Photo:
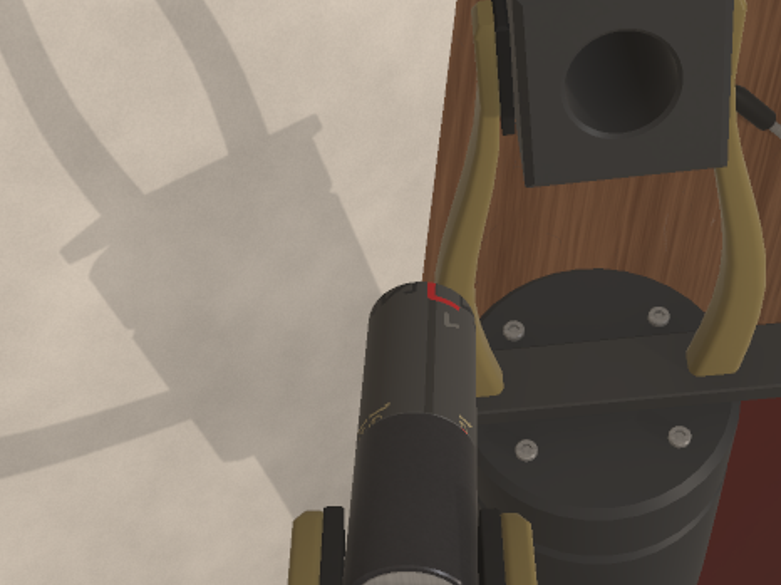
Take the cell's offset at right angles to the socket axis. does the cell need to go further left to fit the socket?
no
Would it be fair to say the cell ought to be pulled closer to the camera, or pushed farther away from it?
pulled
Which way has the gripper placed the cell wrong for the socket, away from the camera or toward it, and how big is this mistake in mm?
Away from the camera, 15.8 mm.
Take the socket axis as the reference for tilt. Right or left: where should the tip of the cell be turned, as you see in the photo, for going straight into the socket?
left
